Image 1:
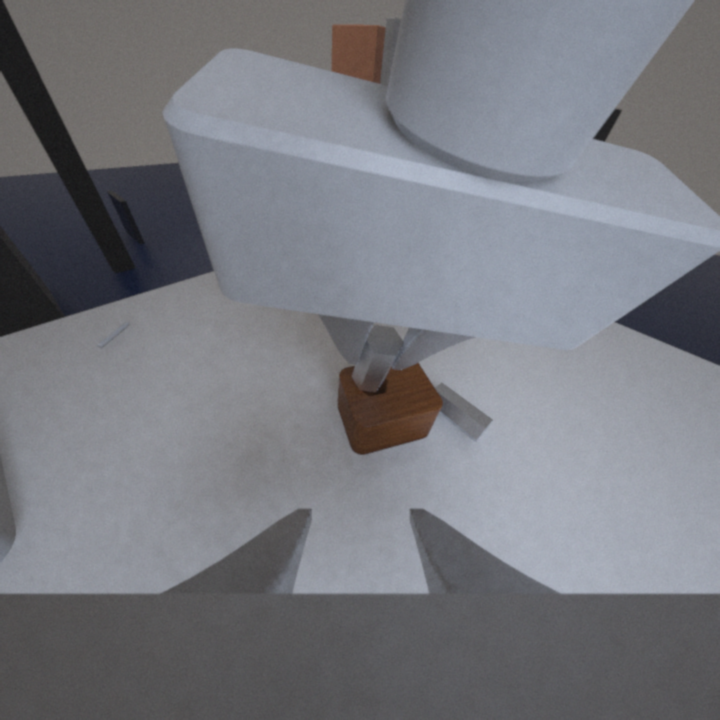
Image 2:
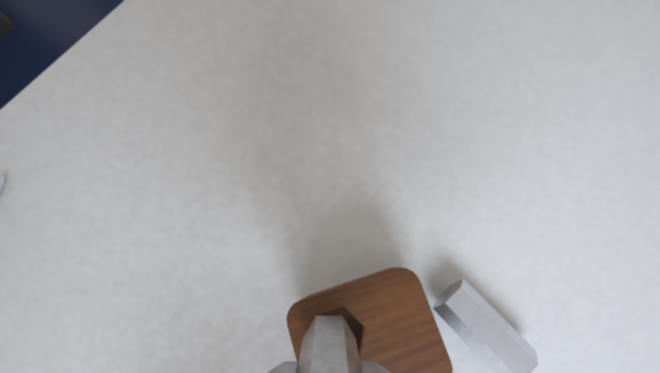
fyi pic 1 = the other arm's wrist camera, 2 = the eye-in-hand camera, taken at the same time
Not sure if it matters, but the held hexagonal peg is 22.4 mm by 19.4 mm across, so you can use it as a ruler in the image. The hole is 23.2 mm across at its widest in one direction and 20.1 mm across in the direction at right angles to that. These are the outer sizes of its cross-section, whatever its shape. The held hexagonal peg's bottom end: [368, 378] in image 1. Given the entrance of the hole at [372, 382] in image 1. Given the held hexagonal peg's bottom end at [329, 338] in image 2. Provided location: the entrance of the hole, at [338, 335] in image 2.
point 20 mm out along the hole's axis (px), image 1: [376, 362]
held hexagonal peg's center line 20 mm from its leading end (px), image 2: [329, 363]
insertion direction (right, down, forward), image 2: [0.09, 0.23, 0.97]
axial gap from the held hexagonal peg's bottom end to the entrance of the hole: 5.1 mm
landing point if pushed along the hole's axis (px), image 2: [330, 336]
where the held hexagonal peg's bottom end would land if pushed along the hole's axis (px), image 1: [367, 383]
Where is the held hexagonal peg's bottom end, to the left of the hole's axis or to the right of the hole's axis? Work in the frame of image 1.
left
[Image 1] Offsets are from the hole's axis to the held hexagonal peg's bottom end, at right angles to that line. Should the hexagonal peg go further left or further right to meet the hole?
right
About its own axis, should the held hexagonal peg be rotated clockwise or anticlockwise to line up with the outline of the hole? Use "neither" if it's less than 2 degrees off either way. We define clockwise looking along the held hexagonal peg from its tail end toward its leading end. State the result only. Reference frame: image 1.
anticlockwise
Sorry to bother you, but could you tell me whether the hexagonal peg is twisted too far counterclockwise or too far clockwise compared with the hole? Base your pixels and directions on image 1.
Clockwise
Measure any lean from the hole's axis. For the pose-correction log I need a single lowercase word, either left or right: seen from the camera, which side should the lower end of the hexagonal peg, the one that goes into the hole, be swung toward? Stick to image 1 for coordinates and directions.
right
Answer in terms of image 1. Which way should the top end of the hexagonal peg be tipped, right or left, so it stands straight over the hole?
It should be tipped left.
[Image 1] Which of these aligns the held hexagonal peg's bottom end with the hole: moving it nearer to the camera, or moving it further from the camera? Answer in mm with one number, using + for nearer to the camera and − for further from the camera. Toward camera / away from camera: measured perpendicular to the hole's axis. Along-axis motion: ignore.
-1.0
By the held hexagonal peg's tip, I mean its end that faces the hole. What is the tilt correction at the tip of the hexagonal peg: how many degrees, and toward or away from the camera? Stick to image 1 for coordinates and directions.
12.7° toward the camera
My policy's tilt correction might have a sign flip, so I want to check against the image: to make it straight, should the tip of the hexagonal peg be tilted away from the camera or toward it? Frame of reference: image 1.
The tip should be tilted toward the camera.
